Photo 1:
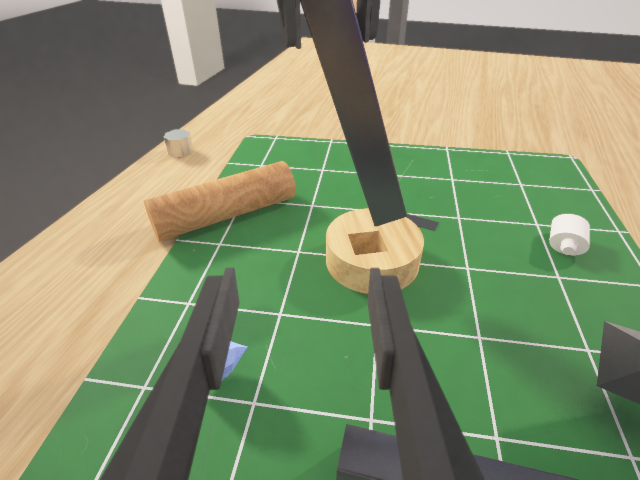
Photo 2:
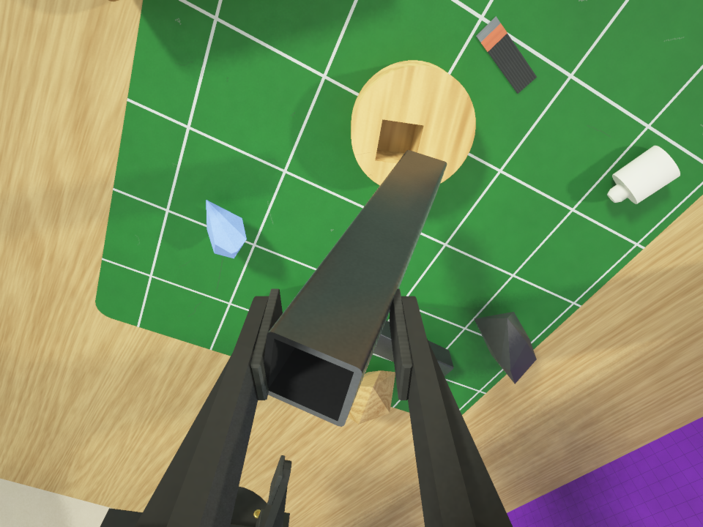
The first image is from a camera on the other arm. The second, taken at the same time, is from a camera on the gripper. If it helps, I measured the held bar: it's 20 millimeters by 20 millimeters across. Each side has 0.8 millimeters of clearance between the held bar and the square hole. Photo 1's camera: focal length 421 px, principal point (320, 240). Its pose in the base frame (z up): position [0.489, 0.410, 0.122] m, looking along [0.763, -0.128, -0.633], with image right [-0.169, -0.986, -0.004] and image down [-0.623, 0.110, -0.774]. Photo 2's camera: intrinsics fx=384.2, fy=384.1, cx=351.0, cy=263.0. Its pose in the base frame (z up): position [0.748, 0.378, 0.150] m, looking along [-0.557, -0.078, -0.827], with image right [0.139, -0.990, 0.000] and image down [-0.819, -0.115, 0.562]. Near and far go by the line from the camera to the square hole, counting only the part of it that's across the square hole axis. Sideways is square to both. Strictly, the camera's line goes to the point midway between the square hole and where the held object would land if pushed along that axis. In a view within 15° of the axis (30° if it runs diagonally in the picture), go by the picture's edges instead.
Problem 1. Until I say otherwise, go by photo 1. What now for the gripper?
Tilt the held bar's rear end 17° to the right and 7° further from the camera, pivoting on its tip. Twist it 4° anticlockwise, as seen from its rear end. Shift the held bar 10.3 mm to the left and 2.5 mm further from the camera. Then push it straight in.

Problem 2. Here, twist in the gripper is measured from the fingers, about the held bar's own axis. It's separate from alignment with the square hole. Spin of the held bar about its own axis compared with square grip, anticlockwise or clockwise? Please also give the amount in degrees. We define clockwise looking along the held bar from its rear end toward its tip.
12° clockwise

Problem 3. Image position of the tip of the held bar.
(387, 211)

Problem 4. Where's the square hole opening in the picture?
(367, 242)

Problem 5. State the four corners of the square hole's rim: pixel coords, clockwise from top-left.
(347, 234), (378, 230), (388, 251), (355, 255)

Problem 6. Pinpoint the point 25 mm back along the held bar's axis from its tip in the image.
(377, 178)

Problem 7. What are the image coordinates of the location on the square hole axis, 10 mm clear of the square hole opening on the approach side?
(368, 230)

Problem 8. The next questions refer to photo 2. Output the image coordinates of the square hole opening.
(398, 143)

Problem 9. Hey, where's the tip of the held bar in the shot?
(420, 175)

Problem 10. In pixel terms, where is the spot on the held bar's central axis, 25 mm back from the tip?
(410, 194)

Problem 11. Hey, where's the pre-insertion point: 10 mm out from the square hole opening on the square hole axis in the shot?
(400, 149)

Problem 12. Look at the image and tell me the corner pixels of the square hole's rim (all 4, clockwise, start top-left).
(382, 119), (423, 125), (414, 165), (375, 160)

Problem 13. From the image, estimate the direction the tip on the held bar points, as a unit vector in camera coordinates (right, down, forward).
[0.32, -0.51, 0.80]

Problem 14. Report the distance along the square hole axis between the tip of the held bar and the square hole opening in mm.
27.5 mm

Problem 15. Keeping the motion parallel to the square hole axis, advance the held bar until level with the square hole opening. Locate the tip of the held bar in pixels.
(412, 156)

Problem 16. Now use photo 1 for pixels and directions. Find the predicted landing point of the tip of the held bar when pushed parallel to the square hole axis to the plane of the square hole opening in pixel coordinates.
(383, 246)
